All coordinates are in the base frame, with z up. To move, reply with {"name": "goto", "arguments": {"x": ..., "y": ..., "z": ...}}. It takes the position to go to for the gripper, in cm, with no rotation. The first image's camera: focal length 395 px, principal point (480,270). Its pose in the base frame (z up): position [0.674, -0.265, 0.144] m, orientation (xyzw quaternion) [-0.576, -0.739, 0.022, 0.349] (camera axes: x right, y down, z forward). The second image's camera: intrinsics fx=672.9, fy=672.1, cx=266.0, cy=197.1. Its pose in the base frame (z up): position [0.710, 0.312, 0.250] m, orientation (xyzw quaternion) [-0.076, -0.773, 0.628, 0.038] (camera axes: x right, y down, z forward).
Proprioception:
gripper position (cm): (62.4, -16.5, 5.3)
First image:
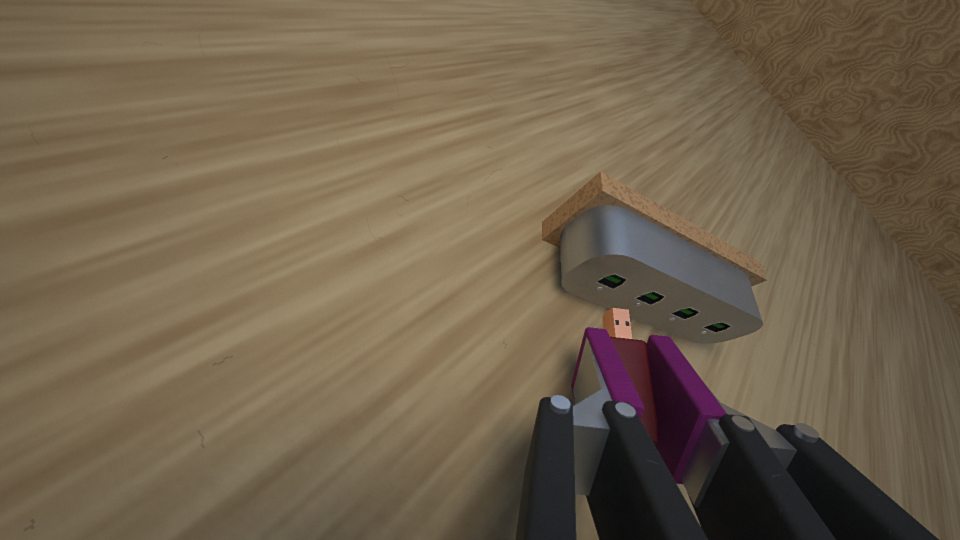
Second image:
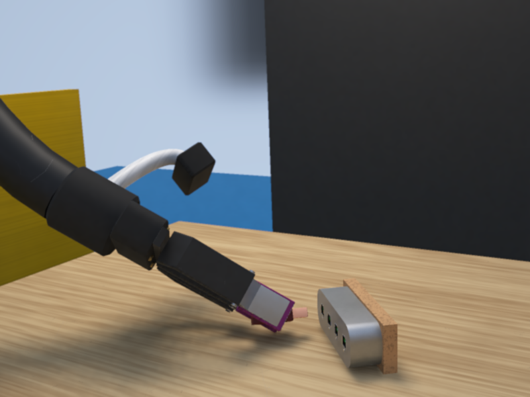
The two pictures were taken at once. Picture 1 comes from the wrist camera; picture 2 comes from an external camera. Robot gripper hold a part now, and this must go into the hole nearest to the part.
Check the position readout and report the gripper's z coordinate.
5.3
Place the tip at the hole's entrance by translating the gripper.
{"name": "goto", "arguments": {"x": 61.1, "y": -16.6, "z": 5.3}}
